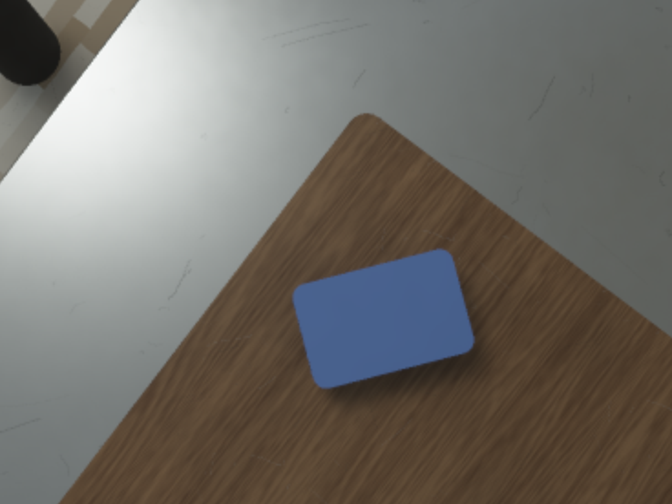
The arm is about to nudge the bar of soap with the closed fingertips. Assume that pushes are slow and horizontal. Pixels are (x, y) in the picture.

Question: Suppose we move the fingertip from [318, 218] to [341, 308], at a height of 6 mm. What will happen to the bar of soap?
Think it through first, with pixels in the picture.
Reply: In the picture, it goes mostly down.
The center of mass is at [380, 318].
The push's line passes left of the center of mass.
Pushing down, left of the center of mass, turns it counterclockwise.
Answer: It slides, and turns counterclockwise by about 20° (seen from above).
